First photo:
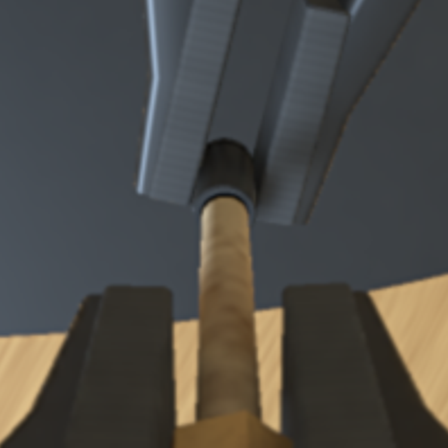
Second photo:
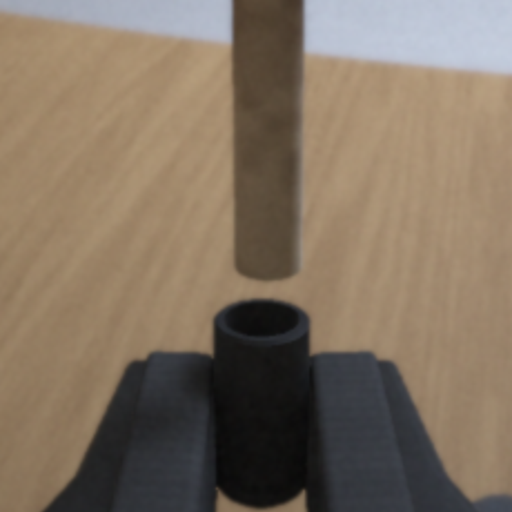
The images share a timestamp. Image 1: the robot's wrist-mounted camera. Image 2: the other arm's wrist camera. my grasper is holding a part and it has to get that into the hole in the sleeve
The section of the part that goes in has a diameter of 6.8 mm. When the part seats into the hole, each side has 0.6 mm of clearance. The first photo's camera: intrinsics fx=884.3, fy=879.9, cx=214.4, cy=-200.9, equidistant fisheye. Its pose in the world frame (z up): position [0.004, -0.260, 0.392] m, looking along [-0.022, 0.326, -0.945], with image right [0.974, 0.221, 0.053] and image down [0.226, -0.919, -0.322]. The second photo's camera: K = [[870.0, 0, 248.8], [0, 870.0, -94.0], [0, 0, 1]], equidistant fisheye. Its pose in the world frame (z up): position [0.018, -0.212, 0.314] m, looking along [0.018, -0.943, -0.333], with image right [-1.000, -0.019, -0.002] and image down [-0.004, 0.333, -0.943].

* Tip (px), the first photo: (225, 217)
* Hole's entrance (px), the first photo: (224, 214)
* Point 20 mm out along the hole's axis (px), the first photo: (225, 271)
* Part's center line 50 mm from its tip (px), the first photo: (228, 409)
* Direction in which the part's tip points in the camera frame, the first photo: [0.00, 0.04, 1.00]
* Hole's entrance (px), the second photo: (261, 318)
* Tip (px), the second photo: (268, 266)
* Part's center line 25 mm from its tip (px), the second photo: (268, 23)
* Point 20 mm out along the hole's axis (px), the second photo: (261, 144)
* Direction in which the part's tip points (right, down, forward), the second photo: [0.01, 1.00, 0.04]
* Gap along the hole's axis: 7.9 mm
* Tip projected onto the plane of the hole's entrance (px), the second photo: (268, 332)
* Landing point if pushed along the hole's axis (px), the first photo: (225, 197)
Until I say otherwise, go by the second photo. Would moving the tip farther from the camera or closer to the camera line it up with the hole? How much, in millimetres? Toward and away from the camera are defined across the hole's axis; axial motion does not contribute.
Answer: Farther, 3.1 mm
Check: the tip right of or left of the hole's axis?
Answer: Right
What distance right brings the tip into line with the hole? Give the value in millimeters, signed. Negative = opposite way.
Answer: -0.7
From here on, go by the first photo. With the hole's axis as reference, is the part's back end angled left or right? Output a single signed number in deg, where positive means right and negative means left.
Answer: 0
